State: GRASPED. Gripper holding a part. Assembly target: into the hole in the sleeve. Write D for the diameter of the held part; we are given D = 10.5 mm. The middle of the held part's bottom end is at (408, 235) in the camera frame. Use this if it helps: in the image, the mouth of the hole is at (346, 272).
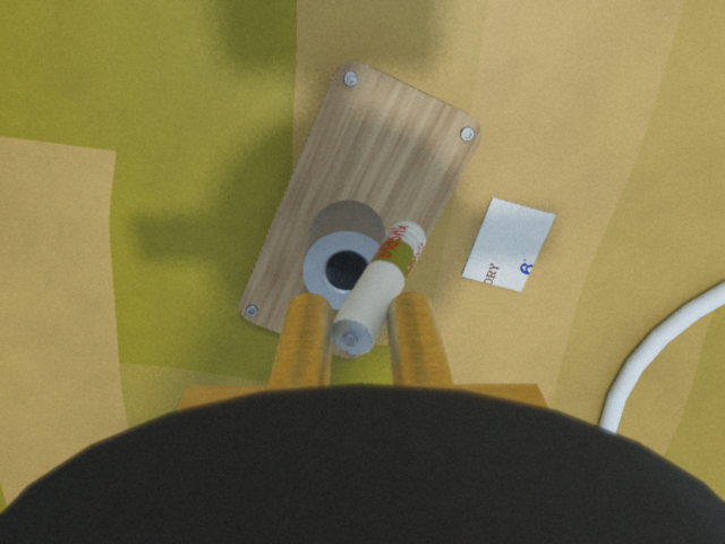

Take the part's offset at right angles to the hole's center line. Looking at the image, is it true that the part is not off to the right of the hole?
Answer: No

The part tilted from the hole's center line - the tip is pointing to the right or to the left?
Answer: right

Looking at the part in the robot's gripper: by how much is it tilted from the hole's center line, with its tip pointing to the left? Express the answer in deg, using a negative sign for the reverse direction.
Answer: -22

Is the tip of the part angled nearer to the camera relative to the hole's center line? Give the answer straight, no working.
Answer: yes

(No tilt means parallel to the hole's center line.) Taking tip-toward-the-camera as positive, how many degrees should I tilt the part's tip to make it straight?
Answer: -10 degrees

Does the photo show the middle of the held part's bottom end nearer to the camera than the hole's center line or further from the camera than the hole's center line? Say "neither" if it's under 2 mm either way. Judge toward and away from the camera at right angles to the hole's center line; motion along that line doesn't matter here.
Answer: nearer

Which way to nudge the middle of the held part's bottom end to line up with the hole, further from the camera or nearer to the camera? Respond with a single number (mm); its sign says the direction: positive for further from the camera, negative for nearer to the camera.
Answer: +13.2

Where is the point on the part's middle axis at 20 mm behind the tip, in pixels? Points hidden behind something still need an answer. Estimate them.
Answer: (385, 276)

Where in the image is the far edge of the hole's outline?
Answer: (348, 291)

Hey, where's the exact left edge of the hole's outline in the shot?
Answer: (325, 274)

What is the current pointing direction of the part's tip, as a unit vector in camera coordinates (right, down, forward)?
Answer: [0.37, -0.55, 0.75]

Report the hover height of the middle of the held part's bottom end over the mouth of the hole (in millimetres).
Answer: 7.8

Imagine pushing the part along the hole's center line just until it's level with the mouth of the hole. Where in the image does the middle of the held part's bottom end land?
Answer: (405, 226)
